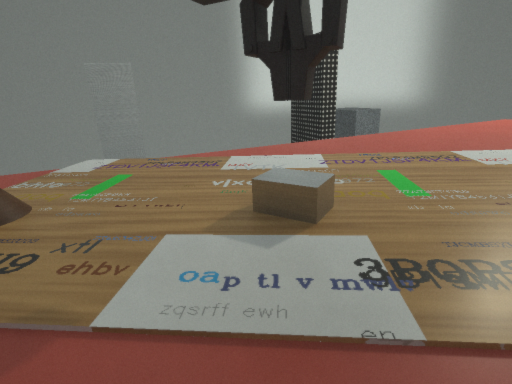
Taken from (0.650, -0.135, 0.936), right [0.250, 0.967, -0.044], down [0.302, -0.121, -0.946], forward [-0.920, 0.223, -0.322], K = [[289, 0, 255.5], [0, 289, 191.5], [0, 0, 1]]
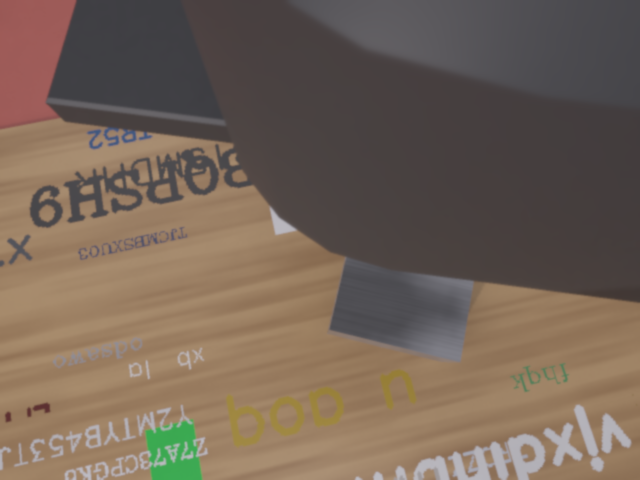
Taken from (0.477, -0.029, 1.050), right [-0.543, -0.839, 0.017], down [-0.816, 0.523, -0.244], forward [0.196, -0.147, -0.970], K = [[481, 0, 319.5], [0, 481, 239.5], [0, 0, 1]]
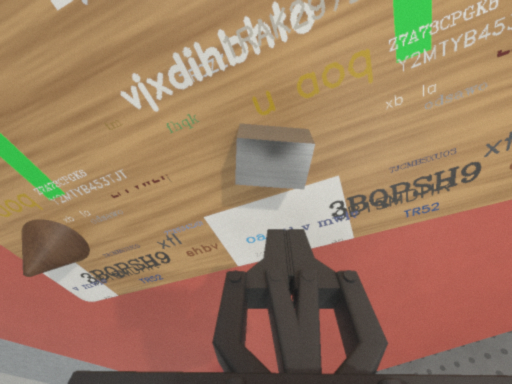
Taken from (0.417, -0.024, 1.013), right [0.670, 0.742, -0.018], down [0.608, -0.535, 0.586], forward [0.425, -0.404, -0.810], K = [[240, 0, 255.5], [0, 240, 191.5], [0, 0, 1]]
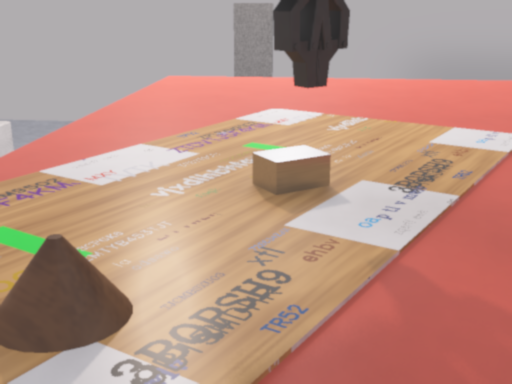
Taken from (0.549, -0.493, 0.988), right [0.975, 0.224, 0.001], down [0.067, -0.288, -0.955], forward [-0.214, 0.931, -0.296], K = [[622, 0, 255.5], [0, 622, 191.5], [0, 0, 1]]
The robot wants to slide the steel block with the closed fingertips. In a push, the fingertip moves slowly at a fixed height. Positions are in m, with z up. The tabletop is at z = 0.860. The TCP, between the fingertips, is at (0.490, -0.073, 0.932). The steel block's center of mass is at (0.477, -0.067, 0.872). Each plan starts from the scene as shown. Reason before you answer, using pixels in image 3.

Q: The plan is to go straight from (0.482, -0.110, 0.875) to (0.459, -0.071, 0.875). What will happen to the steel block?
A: Center of mass: (272, 156)
Path: (231, 198) to (248, 142)
Looking along the push, its line passes 0.018 m left of the center of mass.
Pushing on the left turns it clockwise.
Answer: It slides, and turns clockwise by about 50° (seen from above).

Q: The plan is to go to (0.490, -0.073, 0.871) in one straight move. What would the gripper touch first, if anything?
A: Path of the gripper's tip: (285, 239) to (278, 173)
Height above the table: 0.072 m to 0.011 m
After 0.049 m, a finger hits the steel block at (278, 187).
Answer: The steel block
